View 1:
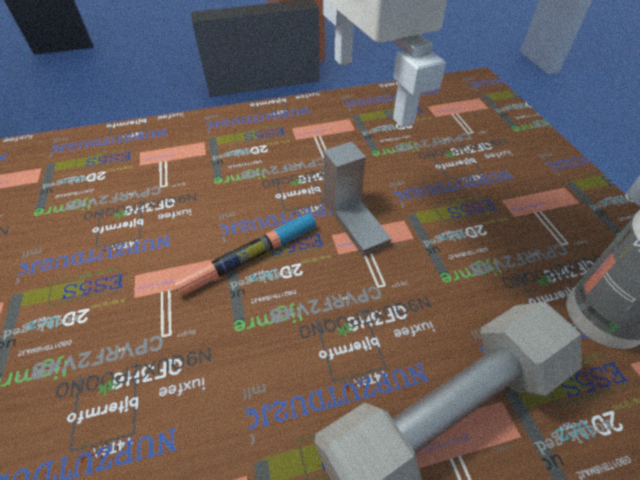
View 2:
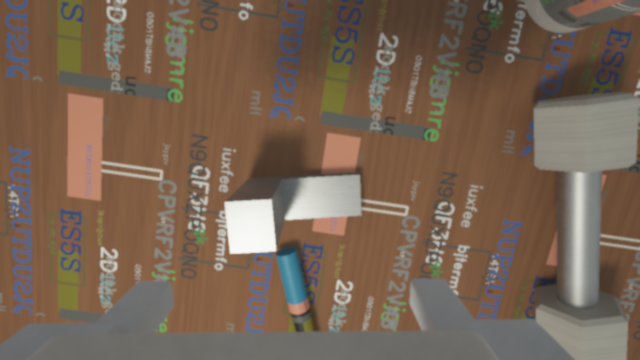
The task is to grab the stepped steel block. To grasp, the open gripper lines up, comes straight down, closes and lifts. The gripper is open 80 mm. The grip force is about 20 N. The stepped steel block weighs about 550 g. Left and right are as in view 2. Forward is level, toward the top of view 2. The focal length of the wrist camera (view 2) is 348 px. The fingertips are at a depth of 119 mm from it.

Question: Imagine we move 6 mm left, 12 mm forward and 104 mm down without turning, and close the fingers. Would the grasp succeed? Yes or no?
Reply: Yes

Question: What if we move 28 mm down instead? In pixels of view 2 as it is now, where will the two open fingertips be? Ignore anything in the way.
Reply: (202, 257) and (391, 255)

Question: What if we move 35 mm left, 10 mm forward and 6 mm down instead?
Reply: (81, 257) and (307, 255)
